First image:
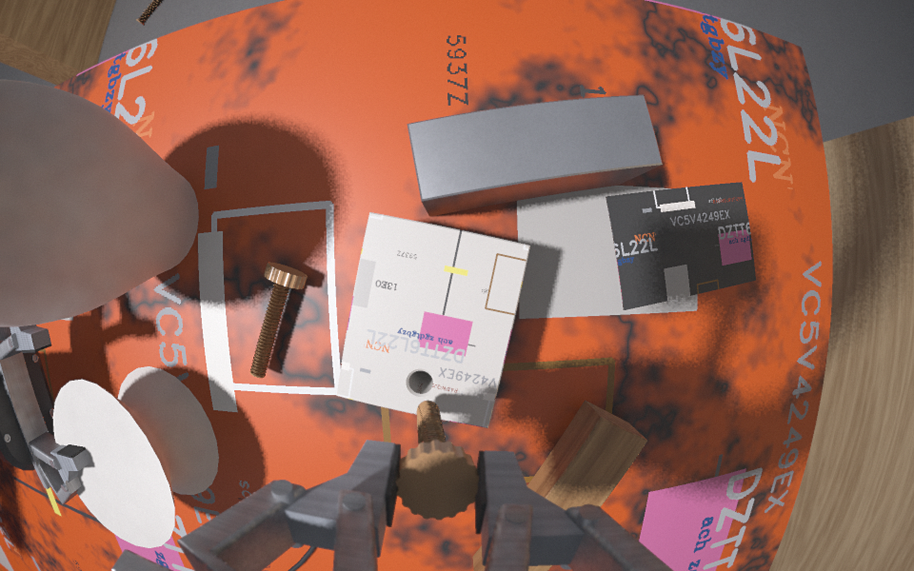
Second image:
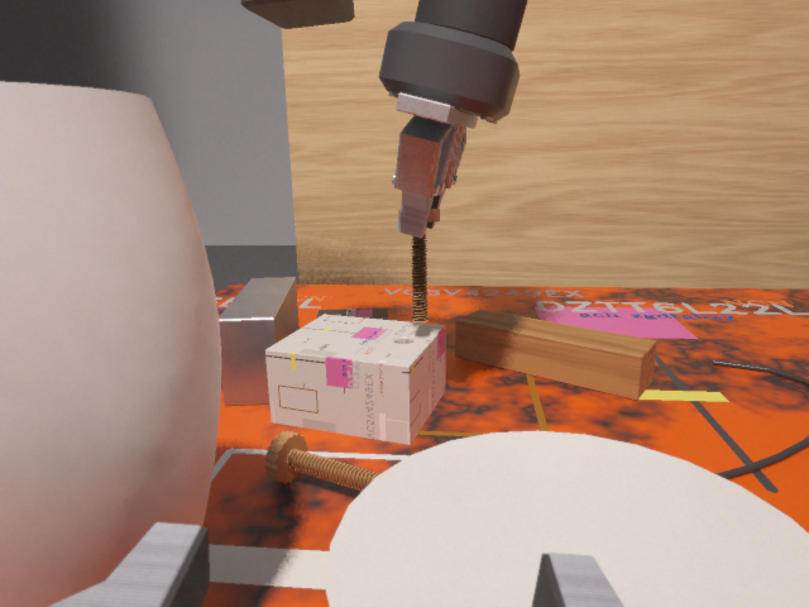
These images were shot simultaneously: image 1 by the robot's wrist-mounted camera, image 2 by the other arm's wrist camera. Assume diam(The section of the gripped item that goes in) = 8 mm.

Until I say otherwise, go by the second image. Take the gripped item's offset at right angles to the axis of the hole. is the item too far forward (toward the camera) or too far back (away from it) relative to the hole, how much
too far back, 2.2 mm
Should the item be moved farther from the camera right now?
No
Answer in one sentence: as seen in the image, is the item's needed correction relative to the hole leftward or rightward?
Its needed correction is leftward.
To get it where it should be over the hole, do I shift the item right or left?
left
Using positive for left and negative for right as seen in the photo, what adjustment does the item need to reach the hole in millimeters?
+7.7 mm
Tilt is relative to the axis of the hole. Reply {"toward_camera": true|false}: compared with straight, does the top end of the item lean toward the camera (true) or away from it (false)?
{"toward_camera": false}
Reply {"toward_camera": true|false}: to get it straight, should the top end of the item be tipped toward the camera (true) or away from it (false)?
{"toward_camera": true}
